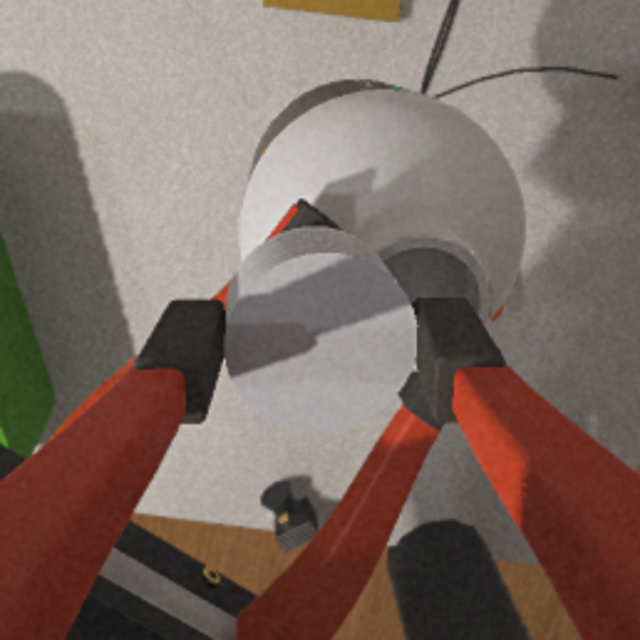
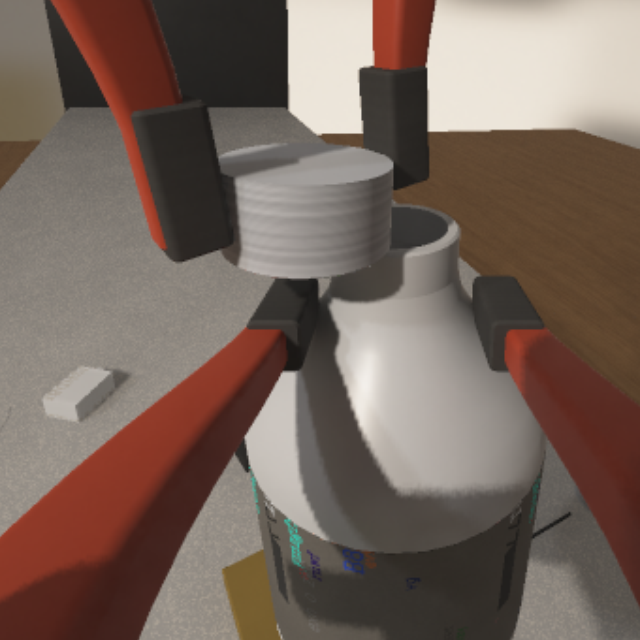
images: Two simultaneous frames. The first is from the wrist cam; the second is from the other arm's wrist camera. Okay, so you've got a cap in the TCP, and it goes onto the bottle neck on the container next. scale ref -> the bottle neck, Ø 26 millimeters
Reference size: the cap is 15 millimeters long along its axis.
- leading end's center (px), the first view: (311,308)
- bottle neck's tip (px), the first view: (420,305)
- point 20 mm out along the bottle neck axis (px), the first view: (449,358)
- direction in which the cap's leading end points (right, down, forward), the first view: [-0.10, -0.26, 0.96]
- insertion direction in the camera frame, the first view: [-0.04, -0.27, 0.96]
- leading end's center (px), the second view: (307,242)
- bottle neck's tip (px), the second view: (395,225)
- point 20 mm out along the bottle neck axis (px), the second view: (394,126)
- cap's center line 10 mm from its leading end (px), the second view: (306,187)
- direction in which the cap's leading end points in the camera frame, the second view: [-0.05, 0.93, 0.35]
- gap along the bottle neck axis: 2 mm
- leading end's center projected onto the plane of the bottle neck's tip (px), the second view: (308,251)
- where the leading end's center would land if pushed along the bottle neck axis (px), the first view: (311,304)
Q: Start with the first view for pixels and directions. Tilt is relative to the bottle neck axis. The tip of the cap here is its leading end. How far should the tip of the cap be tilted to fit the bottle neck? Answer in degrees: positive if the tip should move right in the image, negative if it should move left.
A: +4°
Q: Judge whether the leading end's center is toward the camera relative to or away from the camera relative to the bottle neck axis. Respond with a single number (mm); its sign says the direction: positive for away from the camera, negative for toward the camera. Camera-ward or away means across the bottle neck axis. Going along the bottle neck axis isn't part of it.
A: -7
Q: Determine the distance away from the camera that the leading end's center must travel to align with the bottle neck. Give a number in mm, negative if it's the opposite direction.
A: 7
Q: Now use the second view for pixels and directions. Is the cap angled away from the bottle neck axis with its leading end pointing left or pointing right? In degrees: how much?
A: 3° left
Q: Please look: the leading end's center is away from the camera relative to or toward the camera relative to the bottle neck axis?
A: toward
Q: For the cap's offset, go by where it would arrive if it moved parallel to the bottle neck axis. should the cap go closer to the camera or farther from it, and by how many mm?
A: farther from the camera, 10 mm
